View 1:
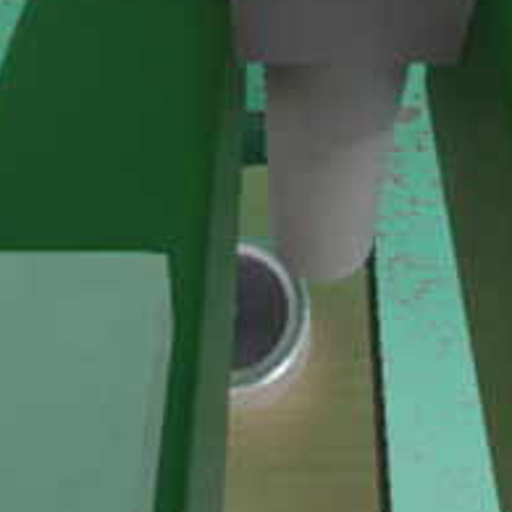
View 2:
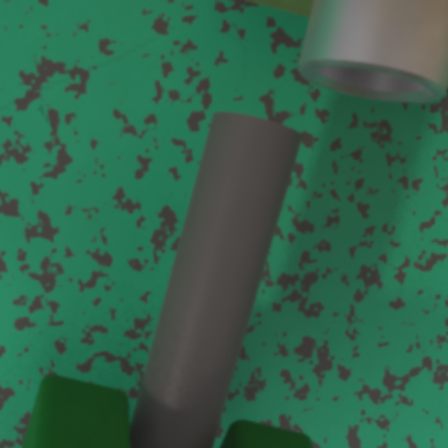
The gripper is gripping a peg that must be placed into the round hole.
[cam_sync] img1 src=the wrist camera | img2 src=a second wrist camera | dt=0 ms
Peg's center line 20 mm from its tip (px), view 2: (213, 284)
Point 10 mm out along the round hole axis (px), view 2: (346, 172)

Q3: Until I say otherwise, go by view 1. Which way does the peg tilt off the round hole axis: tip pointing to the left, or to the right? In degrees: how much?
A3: 2° left

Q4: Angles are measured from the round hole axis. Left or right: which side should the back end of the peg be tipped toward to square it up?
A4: Left

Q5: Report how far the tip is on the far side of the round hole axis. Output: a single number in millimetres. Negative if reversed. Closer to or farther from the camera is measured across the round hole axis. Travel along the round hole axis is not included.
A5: 4.7

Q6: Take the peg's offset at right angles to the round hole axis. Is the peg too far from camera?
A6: Yes
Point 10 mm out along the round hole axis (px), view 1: (223, 282)
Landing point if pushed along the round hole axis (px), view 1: (323, 246)
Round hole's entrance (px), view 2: (369, 84)
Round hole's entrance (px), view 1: (231, 308)

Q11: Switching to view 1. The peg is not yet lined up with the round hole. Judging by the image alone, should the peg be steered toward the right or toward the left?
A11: Toward the left

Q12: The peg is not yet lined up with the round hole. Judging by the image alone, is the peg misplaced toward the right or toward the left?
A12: Toward the right
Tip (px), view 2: (257, 125)
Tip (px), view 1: (322, 228)
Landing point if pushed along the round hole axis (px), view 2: (270, 72)

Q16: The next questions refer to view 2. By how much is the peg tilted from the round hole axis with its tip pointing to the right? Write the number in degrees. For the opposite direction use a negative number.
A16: 2

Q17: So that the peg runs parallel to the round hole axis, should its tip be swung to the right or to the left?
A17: Left

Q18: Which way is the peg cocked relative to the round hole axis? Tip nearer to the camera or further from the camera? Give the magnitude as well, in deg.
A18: 1° further

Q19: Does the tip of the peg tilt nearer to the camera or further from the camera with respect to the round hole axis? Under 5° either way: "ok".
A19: ok
